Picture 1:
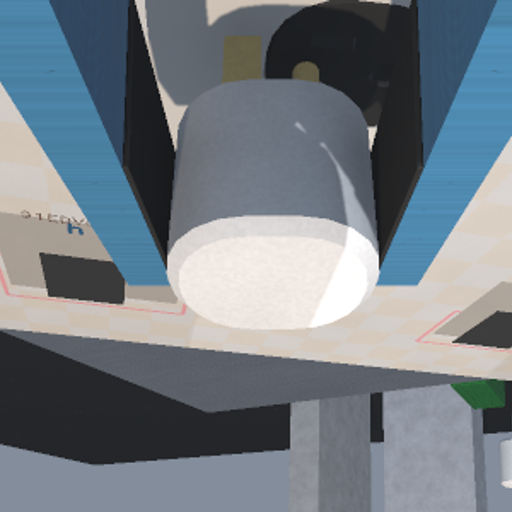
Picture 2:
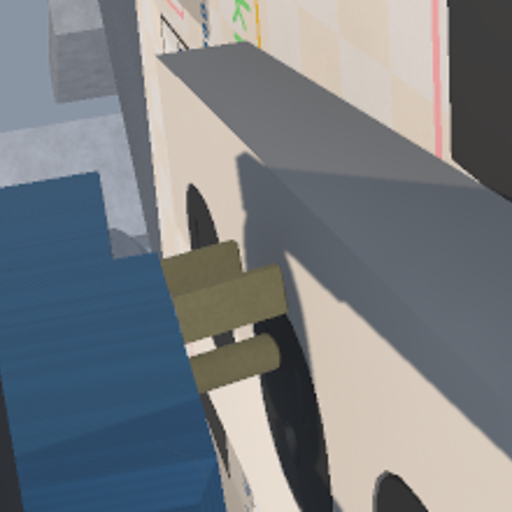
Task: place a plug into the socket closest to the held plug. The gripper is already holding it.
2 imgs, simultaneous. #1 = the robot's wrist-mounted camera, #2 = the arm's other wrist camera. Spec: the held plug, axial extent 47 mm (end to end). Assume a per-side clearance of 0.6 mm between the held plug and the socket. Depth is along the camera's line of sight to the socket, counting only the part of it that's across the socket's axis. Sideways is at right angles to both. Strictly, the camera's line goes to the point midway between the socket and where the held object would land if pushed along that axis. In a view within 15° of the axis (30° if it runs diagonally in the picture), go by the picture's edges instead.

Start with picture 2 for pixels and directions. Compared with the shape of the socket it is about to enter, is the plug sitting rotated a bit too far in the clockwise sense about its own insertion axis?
No
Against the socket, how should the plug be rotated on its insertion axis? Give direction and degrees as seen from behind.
Clockwise 6.3°
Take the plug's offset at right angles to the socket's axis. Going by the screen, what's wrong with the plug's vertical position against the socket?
It's high
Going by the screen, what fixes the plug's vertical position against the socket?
Bring it lower
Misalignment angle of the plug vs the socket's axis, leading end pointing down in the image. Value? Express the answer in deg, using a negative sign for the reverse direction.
-6.0
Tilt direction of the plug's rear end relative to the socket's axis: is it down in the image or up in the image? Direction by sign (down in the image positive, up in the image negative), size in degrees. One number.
6.0
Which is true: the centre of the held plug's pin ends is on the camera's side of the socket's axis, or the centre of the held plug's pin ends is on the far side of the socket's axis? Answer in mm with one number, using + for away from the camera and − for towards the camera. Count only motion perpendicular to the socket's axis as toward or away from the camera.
-7.5
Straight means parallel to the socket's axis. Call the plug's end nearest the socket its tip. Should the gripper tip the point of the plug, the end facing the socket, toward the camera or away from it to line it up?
Toward the camera
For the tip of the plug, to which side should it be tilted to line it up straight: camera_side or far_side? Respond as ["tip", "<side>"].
["tip", "camera_side"]
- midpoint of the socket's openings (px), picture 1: x=354, y=72
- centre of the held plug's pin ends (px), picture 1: x=273, y=71
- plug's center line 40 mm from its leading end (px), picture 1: x=273, y=250
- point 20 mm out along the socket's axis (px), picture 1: x=355, y=168
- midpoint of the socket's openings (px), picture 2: x=288, y=406
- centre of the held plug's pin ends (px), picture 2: x=266, y=308
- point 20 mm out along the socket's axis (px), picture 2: x=151, y=433
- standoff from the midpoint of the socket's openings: 1.4 mm
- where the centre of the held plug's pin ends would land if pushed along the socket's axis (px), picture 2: x=276, y=307
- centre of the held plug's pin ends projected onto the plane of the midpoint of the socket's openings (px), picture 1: x=273, y=65
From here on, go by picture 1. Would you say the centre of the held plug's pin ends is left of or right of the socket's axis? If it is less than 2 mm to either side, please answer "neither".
left
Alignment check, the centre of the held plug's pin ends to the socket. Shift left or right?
right
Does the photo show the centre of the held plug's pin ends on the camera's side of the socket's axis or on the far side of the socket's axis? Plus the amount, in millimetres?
camera's side, 1.9 mm
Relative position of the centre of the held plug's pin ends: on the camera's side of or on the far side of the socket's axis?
camera's side
